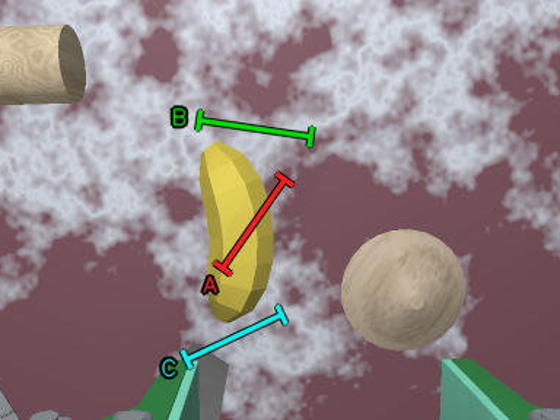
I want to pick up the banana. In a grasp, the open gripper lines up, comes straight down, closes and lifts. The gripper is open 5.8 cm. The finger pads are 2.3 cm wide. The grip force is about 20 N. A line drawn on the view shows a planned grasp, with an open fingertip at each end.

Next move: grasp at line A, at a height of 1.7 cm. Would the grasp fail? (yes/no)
yes
